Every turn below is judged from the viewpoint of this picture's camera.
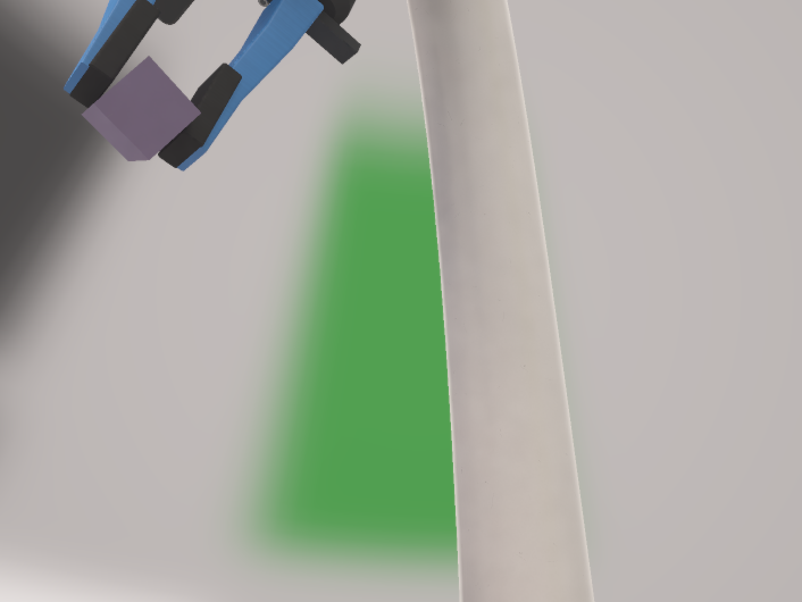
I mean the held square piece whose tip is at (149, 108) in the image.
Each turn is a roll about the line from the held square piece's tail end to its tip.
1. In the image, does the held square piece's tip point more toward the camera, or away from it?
toward
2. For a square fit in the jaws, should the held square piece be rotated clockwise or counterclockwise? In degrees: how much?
12° counterclockwise
